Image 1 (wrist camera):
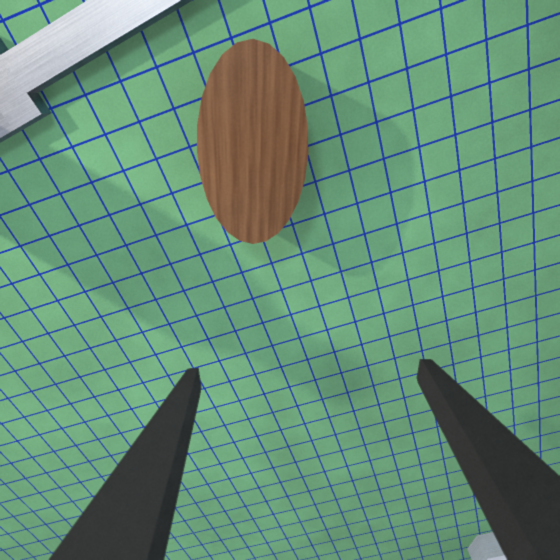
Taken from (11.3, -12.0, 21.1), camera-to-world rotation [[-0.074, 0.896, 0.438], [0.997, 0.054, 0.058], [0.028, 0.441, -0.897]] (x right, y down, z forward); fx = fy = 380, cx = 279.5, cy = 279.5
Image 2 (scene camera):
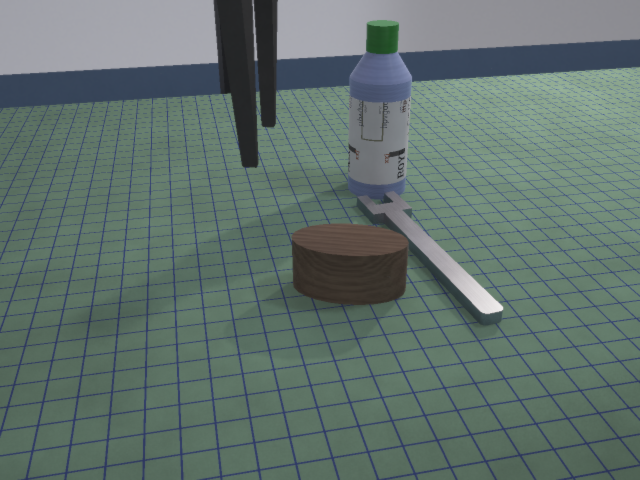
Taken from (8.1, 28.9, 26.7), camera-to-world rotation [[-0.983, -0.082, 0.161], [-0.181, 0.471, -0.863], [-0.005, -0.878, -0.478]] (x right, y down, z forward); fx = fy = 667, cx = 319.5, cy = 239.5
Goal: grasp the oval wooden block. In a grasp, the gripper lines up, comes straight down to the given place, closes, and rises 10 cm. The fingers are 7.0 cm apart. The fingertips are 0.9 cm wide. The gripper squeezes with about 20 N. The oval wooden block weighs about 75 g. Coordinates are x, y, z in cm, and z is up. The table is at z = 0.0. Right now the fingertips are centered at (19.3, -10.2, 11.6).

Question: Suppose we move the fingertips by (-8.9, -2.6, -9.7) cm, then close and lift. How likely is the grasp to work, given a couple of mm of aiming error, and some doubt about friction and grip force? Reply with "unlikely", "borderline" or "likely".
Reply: borderline

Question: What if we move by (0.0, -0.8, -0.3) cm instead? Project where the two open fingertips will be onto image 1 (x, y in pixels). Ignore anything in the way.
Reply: (176, 370) and (390, 361)

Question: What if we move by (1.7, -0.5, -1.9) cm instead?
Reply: (194, 377) and (377, 370)

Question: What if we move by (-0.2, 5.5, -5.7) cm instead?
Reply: (340, 295) and (491, 289)

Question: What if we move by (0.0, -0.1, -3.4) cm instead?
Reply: (212, 319) and (386, 313)
